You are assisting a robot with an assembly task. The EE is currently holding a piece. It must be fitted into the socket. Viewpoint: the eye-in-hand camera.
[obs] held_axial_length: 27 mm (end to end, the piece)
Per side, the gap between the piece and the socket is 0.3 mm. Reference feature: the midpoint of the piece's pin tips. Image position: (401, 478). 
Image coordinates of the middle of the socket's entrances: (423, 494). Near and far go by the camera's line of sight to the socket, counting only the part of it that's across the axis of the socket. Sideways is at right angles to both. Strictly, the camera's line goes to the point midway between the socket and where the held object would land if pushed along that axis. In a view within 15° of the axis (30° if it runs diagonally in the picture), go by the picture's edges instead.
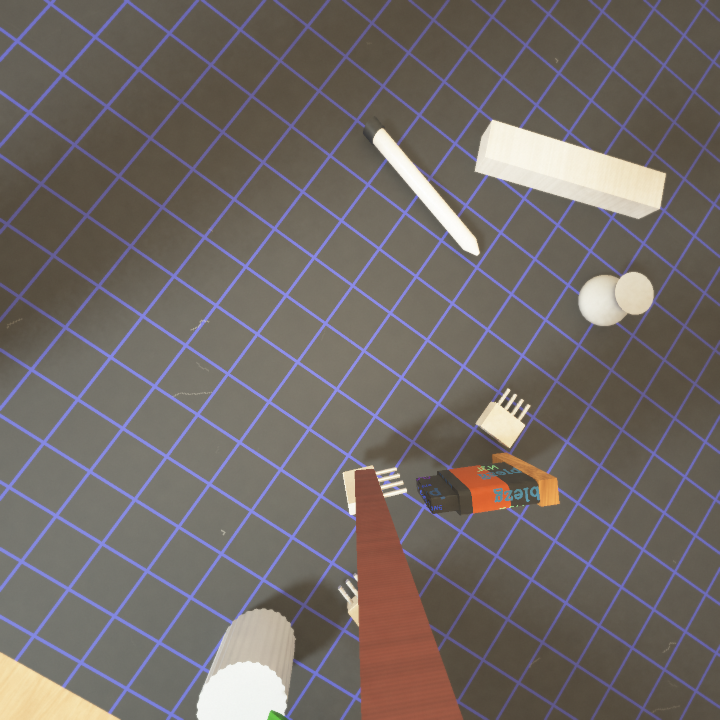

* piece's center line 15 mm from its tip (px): (371, 486)
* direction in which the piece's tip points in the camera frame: [0.98, -0.18, 0.13]
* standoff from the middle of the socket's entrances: 9.6 mm
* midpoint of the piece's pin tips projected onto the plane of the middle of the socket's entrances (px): (420, 476)
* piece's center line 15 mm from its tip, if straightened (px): (370, 482)
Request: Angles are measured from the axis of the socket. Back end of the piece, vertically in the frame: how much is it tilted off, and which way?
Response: 5°, down
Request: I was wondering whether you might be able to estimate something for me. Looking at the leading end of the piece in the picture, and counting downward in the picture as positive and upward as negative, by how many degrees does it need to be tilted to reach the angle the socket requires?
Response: +5°
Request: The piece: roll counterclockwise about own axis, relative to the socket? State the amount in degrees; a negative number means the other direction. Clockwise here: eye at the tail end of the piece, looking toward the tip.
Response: -17
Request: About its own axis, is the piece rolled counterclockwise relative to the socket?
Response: no
